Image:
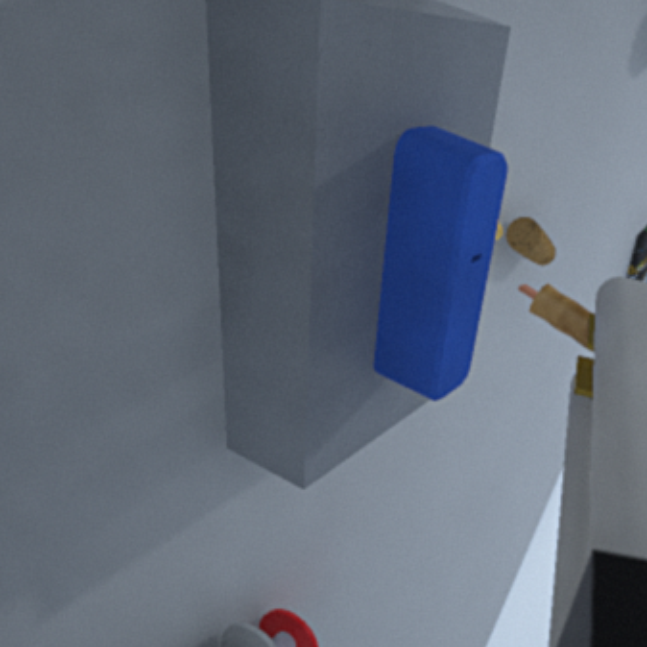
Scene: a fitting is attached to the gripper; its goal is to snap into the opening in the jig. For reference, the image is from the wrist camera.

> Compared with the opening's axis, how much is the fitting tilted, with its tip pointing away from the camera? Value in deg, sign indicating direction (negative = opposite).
-5.0
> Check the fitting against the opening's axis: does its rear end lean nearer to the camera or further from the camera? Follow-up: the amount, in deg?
further, 5.0°
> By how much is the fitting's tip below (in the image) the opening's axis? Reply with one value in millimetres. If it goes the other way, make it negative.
1.8
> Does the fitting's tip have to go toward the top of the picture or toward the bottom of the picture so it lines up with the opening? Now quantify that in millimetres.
up, 1.8 mm
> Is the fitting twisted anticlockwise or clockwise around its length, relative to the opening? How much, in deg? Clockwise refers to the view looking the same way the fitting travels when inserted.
Hard to tell from this view: somewhere between 47.0° clockwise and 8.0° anticlockwise. I'd look again from closer, or from another side.
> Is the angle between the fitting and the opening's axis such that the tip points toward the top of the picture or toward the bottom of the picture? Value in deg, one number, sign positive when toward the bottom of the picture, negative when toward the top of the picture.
-8.8
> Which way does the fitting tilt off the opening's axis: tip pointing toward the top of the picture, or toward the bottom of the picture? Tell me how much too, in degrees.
up, 8.8°
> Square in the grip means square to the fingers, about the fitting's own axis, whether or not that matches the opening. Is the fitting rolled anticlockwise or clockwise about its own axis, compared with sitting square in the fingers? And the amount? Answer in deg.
Can't tell exactly from this view: somewhere between 50.0° clockwise and 5.0° anticlockwise. A closer look or another angle would help.
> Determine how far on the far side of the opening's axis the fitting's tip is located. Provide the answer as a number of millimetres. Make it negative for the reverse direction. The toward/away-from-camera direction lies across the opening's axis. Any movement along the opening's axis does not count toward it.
-3.4
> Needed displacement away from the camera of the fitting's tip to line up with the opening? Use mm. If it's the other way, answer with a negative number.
3.4
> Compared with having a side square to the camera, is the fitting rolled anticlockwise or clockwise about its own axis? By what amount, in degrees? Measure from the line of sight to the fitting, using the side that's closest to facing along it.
Unclear from this view: probably between 11.0° clockwise and 44.0° anticlockwise. I'd look again from closer, or from another side.
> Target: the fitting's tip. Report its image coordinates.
[521, 286]
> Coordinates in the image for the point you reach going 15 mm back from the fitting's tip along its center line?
[579, 323]
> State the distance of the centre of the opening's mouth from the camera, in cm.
14.8 cm
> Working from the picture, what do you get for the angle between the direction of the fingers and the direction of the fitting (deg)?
68.5°
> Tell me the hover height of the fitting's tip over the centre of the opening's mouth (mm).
13.9 mm
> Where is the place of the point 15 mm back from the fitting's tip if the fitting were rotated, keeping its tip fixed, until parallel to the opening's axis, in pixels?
[582, 313]
